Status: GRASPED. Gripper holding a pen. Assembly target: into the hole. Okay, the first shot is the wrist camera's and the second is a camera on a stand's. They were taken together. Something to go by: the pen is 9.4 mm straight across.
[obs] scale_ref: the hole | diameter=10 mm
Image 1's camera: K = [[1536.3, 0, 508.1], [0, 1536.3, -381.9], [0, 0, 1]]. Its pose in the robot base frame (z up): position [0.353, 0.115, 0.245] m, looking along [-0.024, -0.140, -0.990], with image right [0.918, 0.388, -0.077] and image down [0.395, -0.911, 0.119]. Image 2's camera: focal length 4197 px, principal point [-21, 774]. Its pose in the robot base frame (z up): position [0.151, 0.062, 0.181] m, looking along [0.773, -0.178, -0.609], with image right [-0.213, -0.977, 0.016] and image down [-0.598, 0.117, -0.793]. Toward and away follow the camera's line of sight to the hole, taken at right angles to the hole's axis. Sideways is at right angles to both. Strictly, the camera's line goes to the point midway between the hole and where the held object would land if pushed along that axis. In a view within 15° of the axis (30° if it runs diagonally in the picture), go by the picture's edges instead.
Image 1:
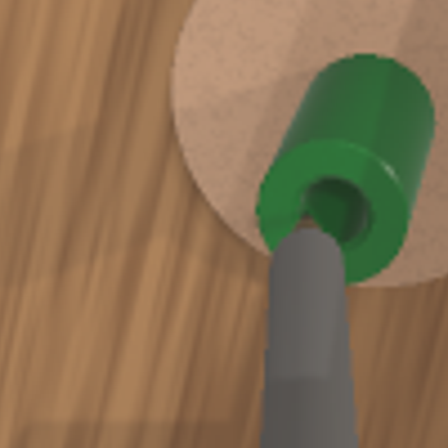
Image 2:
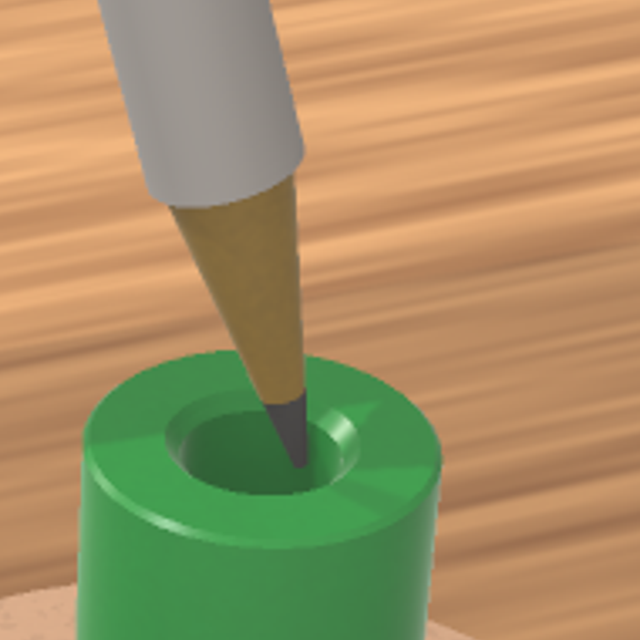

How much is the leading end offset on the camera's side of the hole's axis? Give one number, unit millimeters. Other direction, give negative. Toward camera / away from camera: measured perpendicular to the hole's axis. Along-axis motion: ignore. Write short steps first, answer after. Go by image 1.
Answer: Image 1: leading end at [306, 215], hole at [331, 215]
Image 2: leading end at [300, 464], hole at [262, 441]
Let g be the gap along the axis, d the offset away from image 1's camera, and s the offset to the right in image 1
s ≈ -3.4 mm
In image 1 it looks 1.3 mm out along the axis: 0.5 g + 0.87 d + 0.01 s = 1.3
In image 2 it looks -1.2 mm out along the axis: 0.84 g + 0.18 d + 0.51 s = -1.2
Solving: g = 0.4 mm, d = 1.3 mm
So: -1.3

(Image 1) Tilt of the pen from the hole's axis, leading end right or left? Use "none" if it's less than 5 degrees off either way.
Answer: Left

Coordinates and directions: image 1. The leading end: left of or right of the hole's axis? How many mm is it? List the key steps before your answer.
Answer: Leading end at [306, 215], hole at [331, 215]
Gap along the axis ≈ 0.3 mm
Pushed straight in, it lands at [306, 214]
Its miss has a component of 23.6 px left
Scale that way ≈ 7.02 px/mm
Offset = 23.6 / 7.02 = 3.4 mm
So: Left, 3.4 mm

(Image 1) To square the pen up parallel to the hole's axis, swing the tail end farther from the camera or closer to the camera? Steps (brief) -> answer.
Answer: Leading end at [306, 215]
50 mm back along its center line: [308, 359]
If it were straight, that would be at [211, 443]
The difference has a component of 102.5 px closer to the camera
At about 8.31 px/mm, that's 102.5 / 8.31 = 12.3 mm
Its tail end leans asin(12.3 / 50) = 14° that way, so its leading end points farther from the camera
So: Farther

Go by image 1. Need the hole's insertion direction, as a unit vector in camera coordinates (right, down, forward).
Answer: [0.08, -0.12, 0.99]

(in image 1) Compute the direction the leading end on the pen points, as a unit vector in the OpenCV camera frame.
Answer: [-0.13, 0.07, 0.99]

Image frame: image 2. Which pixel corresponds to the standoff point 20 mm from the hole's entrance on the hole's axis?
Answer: [282, 152]

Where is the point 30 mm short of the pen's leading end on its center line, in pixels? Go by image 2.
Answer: [187, 18]

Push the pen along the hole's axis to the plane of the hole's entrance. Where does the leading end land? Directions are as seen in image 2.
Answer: [300, 468]

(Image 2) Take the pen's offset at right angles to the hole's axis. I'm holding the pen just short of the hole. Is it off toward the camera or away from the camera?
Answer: It's off toward the camera.
